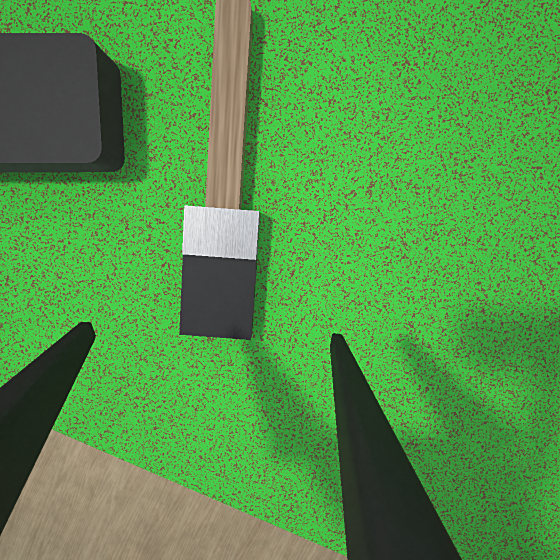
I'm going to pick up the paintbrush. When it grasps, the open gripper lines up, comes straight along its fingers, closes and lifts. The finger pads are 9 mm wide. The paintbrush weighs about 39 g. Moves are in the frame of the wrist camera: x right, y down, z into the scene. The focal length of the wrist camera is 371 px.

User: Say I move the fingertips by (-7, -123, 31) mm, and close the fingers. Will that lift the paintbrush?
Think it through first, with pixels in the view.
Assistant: Open fingertips: (113, 36) and (305, 45)
Their height above the table: 42 mm
Way in: clear.
Between the pads: nothing. They close 32 mm short of it.
Answer: No.
